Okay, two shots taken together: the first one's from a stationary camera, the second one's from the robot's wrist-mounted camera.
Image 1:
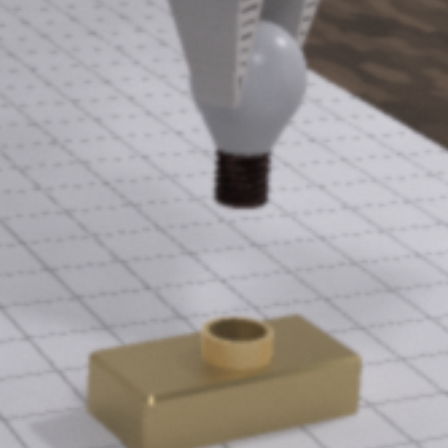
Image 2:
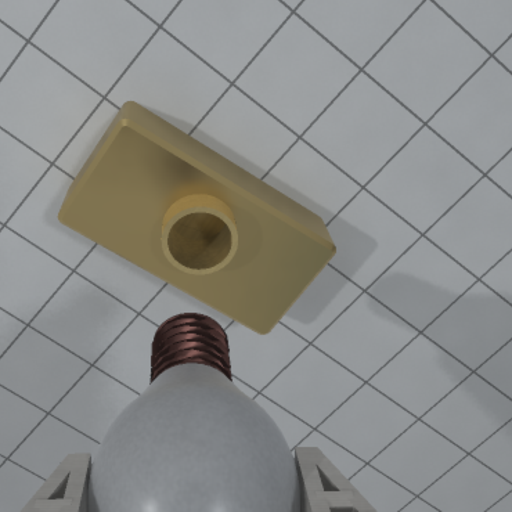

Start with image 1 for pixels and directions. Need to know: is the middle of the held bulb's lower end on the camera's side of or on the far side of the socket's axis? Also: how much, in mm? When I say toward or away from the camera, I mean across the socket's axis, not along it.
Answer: far side, 4.4 mm
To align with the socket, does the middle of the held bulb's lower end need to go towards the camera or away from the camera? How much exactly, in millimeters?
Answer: towards, 4.4 mm
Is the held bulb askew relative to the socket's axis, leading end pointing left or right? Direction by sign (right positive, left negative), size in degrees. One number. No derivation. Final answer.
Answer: 0.0
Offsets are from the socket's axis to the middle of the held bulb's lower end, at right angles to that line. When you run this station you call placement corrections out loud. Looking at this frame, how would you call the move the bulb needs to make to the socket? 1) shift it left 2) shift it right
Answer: 2
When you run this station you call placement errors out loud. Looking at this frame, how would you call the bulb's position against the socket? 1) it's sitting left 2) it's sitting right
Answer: 1
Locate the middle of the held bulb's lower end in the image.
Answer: (240, 200)
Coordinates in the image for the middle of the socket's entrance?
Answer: (237, 330)
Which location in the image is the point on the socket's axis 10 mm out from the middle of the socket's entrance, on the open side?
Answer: (239, 299)
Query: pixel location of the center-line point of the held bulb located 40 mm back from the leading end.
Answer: (248, 69)
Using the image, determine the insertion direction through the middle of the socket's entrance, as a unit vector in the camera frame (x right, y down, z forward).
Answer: [-0.07, 0.94, 0.34]
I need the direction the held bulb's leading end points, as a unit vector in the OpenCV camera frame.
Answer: [-0.07, 0.94, 0.34]
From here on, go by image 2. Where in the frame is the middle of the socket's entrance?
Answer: (199, 241)
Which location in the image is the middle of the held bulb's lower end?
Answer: (190, 342)
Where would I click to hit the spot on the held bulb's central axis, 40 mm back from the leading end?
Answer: (194, 504)
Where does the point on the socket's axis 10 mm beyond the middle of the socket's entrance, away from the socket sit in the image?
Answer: (201, 260)
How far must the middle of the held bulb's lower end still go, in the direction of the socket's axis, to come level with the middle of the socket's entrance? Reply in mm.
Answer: 39.5 mm
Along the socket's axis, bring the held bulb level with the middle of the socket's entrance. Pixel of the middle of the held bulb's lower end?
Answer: (187, 251)
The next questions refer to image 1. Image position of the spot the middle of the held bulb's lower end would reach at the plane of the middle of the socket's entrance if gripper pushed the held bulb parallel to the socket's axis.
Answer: (233, 324)
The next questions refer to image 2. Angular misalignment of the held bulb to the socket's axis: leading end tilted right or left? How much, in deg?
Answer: 0.0°
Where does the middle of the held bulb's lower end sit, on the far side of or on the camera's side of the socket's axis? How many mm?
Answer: far side, 3.0 mm
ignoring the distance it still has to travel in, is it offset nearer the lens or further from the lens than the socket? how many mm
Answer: further from the lens, 3.0 mm
